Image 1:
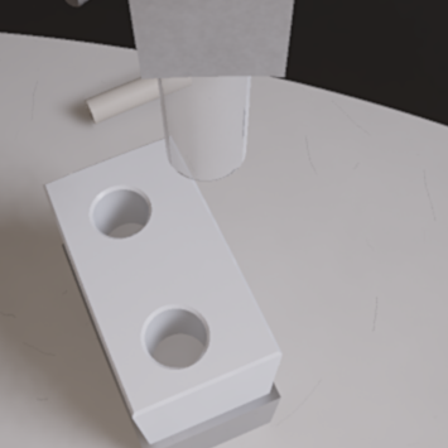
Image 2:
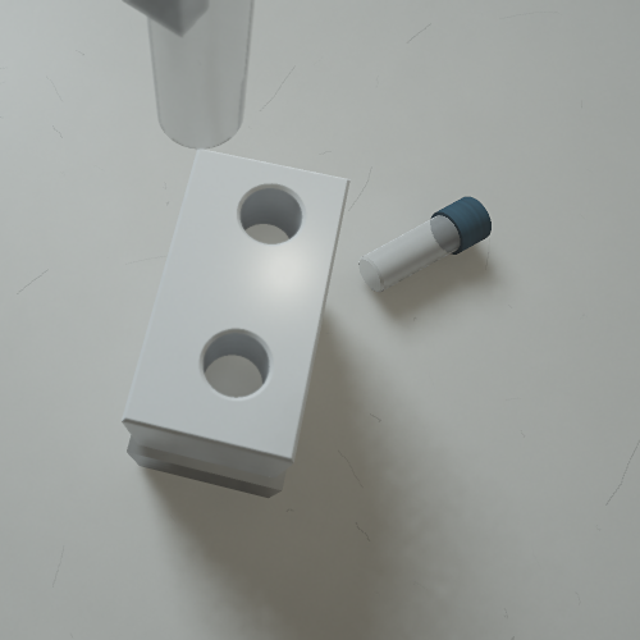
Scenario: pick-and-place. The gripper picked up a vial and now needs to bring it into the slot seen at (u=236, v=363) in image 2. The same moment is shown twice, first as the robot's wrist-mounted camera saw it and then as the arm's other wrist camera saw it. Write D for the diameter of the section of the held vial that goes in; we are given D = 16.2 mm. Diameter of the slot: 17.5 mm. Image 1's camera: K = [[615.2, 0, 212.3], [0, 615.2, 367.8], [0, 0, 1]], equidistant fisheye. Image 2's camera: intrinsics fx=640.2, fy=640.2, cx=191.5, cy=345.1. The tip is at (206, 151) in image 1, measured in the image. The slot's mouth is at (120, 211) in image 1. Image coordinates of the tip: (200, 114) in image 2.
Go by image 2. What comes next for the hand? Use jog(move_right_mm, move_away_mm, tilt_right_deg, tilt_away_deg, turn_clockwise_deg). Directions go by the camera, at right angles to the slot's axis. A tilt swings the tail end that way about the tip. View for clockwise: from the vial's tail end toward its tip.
jog(11.3, -32.2, 0, 0, 0)
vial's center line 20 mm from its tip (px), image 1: (204, 86)
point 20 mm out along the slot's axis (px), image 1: (110, 174)
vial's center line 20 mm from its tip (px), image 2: (200, 34)
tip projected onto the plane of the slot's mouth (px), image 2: (201, 247)
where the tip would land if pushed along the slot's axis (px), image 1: (209, 271)
